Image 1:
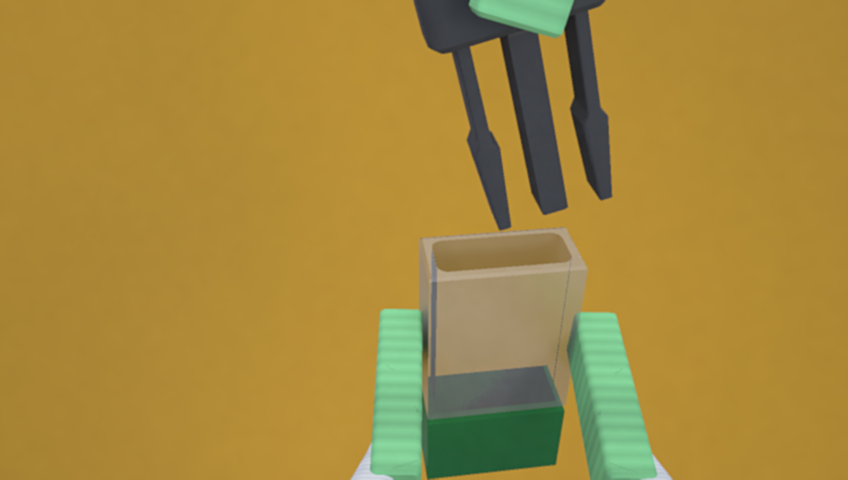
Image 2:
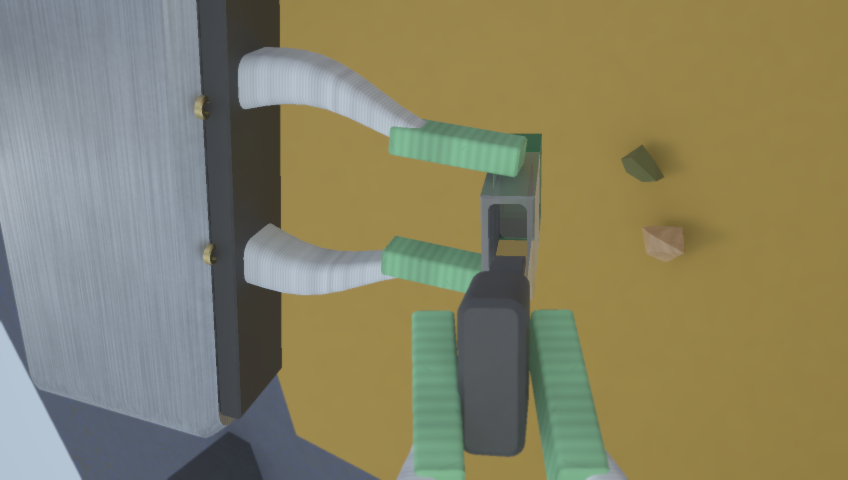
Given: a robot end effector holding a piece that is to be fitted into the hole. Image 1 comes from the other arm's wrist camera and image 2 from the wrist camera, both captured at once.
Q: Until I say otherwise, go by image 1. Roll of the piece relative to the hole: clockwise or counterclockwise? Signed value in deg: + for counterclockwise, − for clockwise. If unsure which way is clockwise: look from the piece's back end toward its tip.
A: 0.6
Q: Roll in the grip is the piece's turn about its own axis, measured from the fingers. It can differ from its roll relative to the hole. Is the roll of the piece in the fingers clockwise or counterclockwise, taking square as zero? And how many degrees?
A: 0.8° counterclockwise
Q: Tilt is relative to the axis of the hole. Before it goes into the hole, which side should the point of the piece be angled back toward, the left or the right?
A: It should be angled back toward the left.
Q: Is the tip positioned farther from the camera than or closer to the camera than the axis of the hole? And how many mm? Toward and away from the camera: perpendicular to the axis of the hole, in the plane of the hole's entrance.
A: 3 mm farther
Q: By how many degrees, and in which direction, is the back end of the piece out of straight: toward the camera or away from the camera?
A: 3.8°, toward the camera
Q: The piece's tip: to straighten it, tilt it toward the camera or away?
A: Toward, by 3.8°.
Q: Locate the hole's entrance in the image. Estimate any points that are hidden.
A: (501, 251)
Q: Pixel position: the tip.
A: (549, 203)
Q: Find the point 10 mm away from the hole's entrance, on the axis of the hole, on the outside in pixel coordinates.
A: (505, 189)
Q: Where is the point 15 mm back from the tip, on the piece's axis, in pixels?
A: (531, 105)
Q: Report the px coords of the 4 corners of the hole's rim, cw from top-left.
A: (430, 241), (559, 231), (574, 261), (438, 272)
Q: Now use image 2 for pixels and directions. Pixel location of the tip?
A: (510, 296)
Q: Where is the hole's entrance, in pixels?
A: (507, 249)
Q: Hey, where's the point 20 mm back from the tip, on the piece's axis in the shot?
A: (503, 327)
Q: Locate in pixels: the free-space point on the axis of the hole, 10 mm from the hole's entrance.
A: (503, 273)
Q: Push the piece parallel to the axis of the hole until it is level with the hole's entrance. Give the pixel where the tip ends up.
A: (512, 280)
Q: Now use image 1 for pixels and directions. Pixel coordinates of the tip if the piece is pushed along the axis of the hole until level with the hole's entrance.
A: (545, 244)
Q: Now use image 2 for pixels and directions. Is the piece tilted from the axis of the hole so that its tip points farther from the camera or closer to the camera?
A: farther
